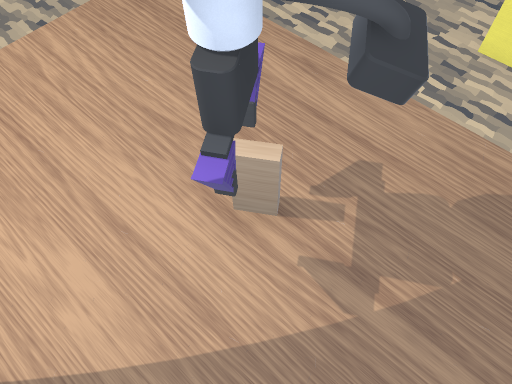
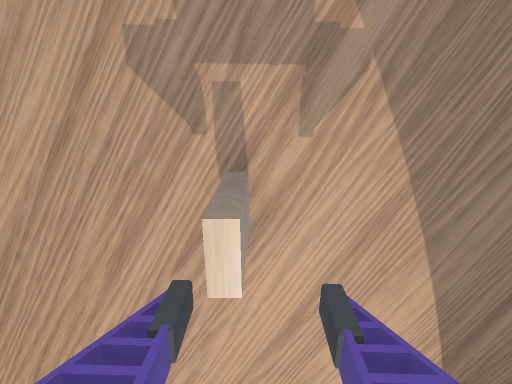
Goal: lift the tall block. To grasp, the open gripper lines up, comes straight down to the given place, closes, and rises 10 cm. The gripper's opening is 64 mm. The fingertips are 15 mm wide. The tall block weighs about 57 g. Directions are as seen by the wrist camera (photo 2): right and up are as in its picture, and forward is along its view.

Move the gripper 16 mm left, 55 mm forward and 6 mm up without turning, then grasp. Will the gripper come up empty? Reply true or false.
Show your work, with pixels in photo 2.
Open fingertips: [188, 257] and [278, 259]
Their height above the table: 60 mm
Way in: clear.
The fingers overlap it by 41 mm from their tips.
Width at the pads: 19 mm
Once gripped, the pads press on it head-on.
Weight: about 57 g
Center of mass: [232, 221], 22 mm horizontally from the middle of where it's gripped
The pads can hold that.
Answer: false
